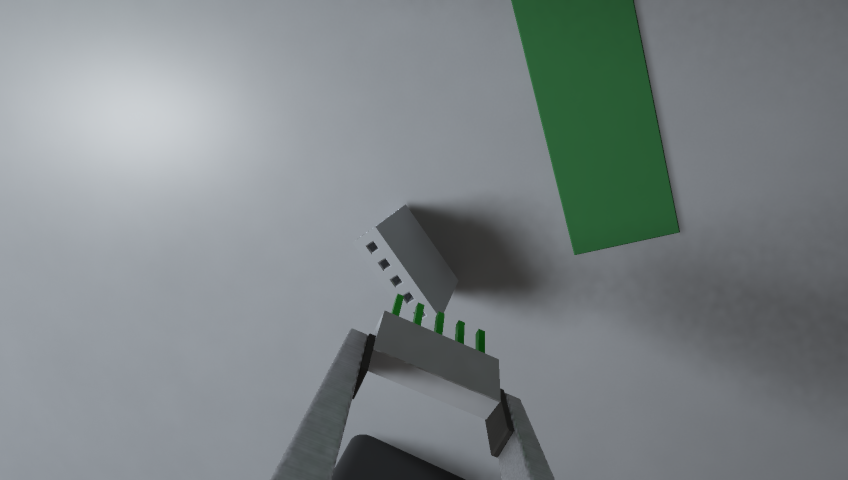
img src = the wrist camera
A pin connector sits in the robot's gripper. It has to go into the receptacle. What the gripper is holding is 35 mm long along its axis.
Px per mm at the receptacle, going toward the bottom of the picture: 2.4
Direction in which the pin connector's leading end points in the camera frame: [0.11, -0.46, 0.88]
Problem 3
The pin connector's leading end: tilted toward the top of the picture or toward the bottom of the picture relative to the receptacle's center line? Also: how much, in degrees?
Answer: 12° up
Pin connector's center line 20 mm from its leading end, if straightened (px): (428, 340)
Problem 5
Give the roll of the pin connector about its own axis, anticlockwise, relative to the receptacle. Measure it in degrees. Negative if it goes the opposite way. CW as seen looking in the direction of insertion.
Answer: +28
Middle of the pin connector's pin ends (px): (440, 314)
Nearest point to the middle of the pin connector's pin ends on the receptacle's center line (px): (387, 292)
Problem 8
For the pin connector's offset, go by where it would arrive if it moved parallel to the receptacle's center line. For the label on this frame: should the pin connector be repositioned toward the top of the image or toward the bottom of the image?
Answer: Top
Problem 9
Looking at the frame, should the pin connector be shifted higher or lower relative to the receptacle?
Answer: Higher
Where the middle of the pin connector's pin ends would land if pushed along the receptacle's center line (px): (446, 302)
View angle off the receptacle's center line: 26°
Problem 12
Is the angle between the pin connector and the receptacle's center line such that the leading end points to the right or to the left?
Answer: Left
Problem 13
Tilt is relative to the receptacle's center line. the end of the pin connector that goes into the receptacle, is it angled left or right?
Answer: left
